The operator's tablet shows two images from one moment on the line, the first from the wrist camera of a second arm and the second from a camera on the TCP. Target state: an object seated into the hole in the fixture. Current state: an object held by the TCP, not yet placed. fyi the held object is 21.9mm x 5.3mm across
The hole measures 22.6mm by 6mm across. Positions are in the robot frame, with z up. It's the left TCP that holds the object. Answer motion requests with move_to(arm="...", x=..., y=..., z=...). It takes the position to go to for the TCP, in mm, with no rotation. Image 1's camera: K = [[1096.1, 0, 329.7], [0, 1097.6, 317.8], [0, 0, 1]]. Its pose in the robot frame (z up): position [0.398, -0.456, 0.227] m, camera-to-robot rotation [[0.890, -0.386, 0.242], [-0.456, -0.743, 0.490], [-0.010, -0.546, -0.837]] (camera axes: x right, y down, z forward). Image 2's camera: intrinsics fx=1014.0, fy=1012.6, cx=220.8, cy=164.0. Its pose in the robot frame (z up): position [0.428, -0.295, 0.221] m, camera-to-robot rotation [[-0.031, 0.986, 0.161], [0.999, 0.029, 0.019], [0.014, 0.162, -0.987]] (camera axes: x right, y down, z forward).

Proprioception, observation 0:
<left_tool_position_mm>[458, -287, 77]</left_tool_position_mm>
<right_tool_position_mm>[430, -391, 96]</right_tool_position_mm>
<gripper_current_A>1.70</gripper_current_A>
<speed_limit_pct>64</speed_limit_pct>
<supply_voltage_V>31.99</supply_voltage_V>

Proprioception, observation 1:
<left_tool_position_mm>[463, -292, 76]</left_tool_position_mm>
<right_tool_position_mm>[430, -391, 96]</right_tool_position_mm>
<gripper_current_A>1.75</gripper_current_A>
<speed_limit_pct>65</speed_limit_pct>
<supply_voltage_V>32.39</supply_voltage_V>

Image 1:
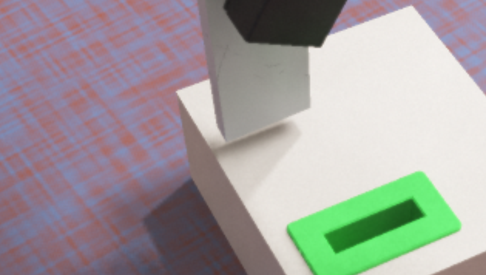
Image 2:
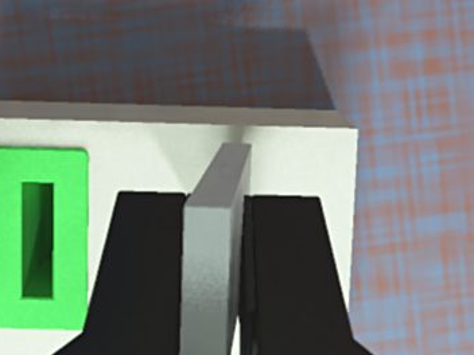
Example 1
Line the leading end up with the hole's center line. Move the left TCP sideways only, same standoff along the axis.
move_to(arm="left", x=472, y=-329, z=76)
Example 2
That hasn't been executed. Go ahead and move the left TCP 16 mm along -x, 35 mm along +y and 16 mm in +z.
move_to(arm="left", x=447, y=-257, z=92)
